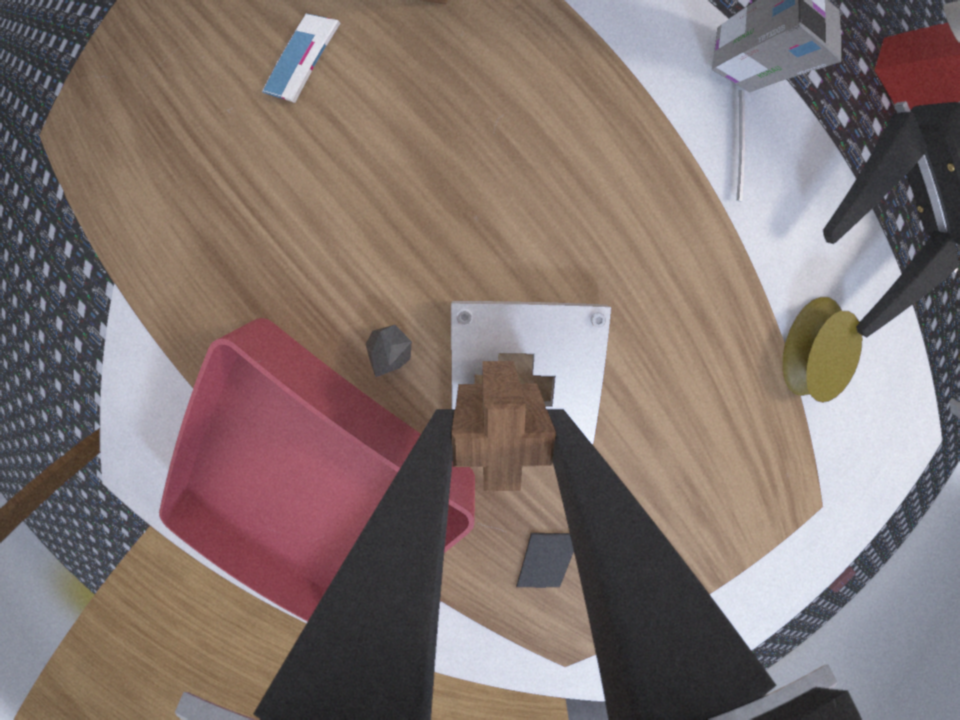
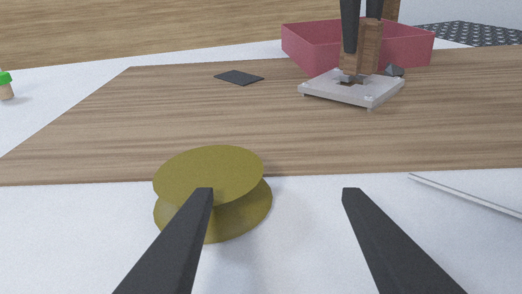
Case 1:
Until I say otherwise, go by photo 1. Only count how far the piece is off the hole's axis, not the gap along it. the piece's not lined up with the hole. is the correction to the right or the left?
to the right
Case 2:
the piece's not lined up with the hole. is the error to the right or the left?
to the left
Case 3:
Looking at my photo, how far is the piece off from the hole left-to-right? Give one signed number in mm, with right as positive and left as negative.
-7.9 mm
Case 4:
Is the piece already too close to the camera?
Yes
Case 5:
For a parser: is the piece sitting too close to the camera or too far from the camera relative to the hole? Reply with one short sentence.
It is too close to the camera.
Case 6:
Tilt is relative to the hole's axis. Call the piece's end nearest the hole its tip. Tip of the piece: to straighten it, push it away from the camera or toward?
Toward
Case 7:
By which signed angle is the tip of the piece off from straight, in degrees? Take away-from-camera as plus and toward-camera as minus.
+2°
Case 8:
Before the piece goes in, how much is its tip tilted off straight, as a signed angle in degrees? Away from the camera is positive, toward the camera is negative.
+2°
